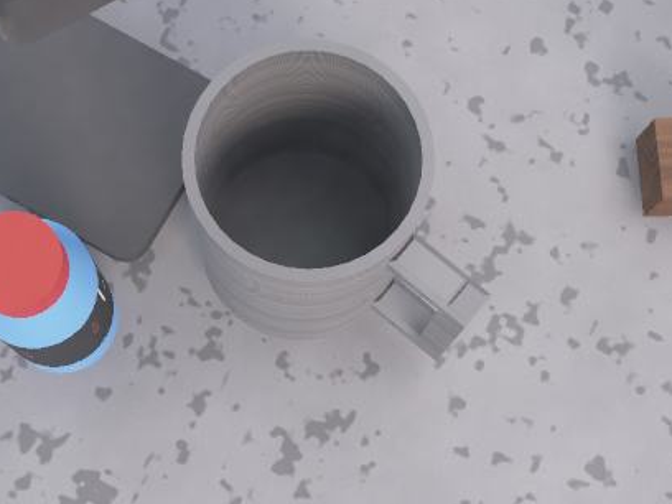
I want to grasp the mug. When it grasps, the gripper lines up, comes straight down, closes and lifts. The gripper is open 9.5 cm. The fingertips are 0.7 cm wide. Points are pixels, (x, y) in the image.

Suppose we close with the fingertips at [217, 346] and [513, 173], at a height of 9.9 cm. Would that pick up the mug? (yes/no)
no
